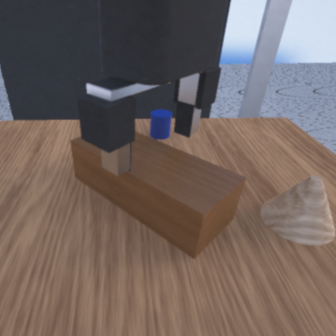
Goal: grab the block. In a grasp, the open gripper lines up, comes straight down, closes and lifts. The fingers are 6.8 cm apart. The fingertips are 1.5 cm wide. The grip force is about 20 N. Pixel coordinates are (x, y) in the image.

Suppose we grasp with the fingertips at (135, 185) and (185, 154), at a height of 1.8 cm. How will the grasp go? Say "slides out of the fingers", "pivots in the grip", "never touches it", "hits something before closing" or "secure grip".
hits something before closing
